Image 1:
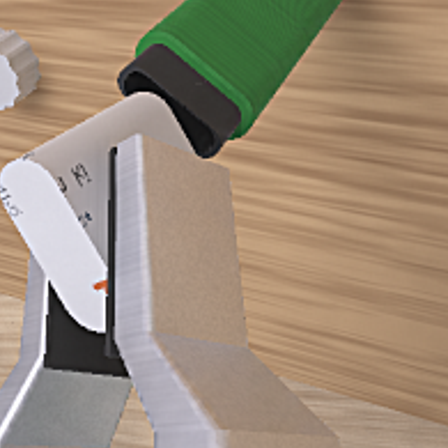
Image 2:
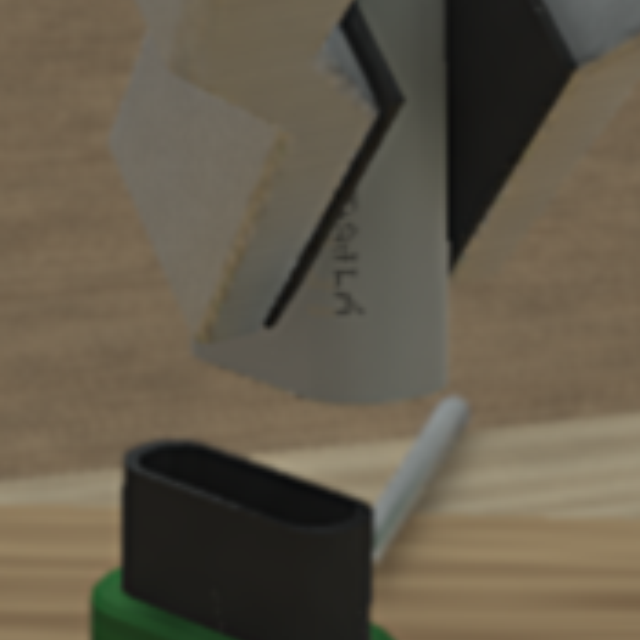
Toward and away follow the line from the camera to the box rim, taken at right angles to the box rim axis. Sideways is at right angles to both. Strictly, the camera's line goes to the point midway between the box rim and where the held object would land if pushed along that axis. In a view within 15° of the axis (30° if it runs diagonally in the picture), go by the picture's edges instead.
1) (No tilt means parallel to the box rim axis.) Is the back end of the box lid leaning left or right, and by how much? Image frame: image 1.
Left, 7.9°
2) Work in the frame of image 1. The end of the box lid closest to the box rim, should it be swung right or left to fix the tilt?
It should be swung left.
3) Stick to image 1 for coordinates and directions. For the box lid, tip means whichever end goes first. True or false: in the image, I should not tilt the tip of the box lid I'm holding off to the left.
False
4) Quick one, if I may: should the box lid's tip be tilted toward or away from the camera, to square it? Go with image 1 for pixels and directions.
Toward
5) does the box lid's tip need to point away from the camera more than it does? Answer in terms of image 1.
no
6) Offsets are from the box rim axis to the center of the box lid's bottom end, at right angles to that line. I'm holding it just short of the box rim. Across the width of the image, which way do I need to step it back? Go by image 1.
To the left.
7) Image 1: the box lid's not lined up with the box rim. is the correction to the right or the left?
to the left
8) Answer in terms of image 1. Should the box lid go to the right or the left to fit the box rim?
It should go to the left.
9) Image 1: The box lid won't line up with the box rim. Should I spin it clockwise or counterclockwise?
Spin it 18.7° counterclockwise.
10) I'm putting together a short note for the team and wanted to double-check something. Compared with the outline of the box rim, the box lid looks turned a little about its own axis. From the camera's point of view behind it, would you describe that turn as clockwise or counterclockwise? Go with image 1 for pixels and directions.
Clockwise
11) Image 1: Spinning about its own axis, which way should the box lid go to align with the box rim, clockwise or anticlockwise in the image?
It should go anticlockwise.
